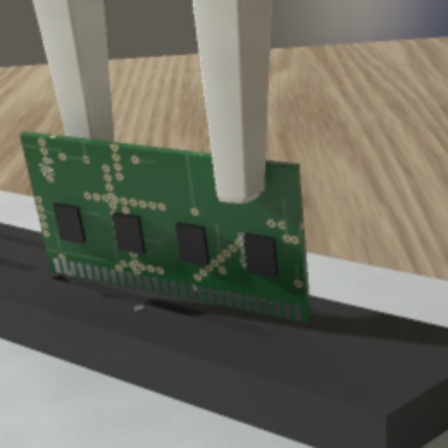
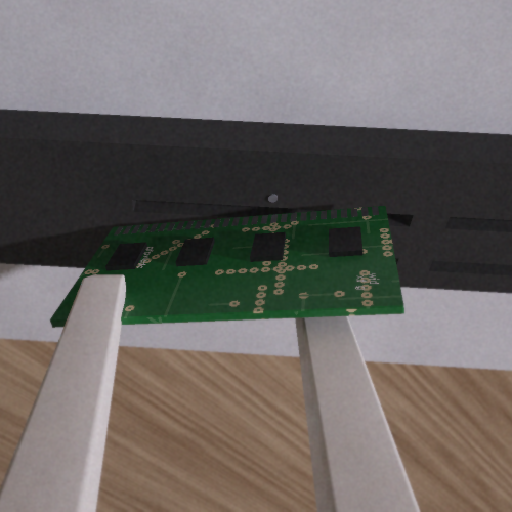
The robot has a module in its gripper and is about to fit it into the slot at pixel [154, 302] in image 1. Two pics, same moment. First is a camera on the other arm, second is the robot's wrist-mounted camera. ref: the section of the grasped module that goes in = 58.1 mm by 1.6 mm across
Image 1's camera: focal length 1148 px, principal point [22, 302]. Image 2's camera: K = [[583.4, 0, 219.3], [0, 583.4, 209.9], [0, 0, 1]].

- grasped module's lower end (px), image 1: [172, 293]
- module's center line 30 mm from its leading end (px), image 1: [151, 164]
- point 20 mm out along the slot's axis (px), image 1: [149, 209]
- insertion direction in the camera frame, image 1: [0.09, 0.94, 0.34]
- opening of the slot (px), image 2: [271, 213]
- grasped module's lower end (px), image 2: [242, 219]
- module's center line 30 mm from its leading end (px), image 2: [218, 304]
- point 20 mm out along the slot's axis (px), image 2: [271, 284]
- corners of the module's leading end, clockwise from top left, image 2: [117, 226], [380, 205], [381, 212], [118, 232]
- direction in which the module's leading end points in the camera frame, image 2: [0.17, -0.45, 0.88]
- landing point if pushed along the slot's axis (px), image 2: [243, 208]
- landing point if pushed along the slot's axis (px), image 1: [173, 310]
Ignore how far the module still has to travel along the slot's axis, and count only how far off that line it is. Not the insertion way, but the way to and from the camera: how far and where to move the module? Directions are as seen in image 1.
4.8 mm farther from the camera
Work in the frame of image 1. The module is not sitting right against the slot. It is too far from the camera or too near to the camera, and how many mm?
Too near to the camera, by 4.8 mm.
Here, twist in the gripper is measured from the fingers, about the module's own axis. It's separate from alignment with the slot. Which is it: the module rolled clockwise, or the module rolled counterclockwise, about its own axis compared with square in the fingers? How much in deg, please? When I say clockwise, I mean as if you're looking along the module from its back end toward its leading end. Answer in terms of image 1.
counterclockwise, 11°
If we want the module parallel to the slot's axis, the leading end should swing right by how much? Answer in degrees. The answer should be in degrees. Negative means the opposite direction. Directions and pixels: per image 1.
-5
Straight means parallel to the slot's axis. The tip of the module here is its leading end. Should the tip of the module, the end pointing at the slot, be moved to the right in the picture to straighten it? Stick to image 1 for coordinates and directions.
No
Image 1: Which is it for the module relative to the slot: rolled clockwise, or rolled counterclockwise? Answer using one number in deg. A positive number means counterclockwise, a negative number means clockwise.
13
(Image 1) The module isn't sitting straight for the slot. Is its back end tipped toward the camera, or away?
Toward
